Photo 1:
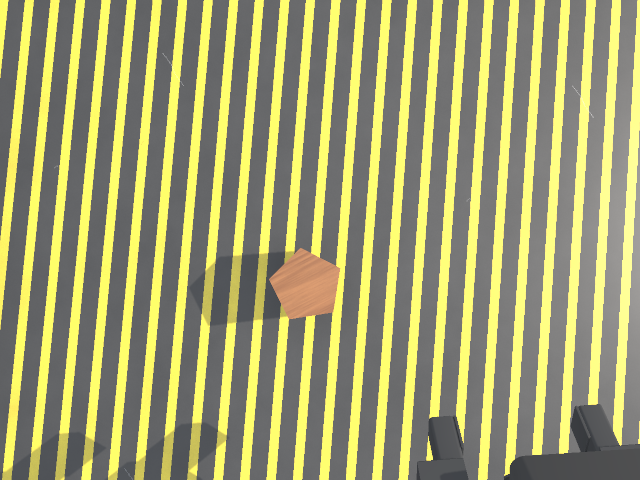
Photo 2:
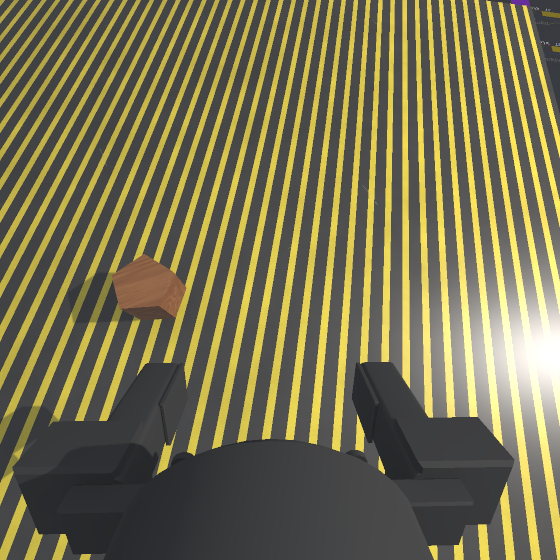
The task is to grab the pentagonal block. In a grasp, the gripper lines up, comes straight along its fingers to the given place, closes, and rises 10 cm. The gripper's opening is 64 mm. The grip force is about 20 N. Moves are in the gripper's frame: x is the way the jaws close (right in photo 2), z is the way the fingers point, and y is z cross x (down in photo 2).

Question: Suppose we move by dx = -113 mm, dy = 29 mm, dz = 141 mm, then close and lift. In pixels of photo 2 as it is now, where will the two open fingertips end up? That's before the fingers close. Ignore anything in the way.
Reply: (103, 301) and (178, 301)

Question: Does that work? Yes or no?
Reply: Yes
